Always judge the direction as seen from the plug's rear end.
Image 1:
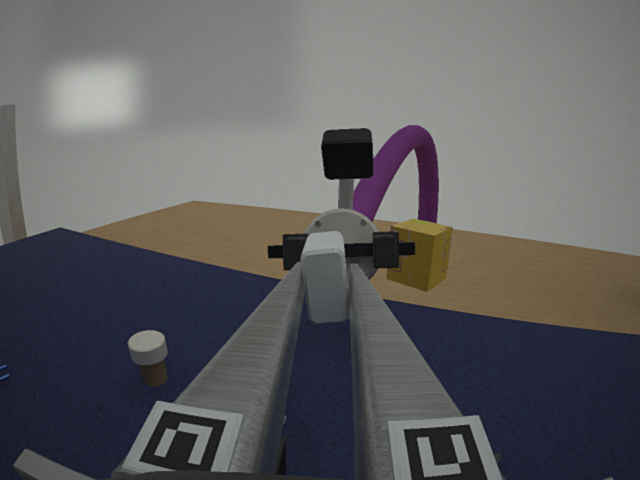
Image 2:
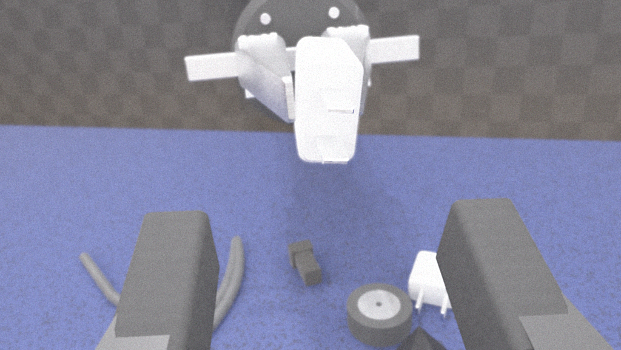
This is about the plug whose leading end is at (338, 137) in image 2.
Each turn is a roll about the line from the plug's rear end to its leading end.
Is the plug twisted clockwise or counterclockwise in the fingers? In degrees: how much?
Counterclockwise, 8°
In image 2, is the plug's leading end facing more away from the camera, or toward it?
Toward
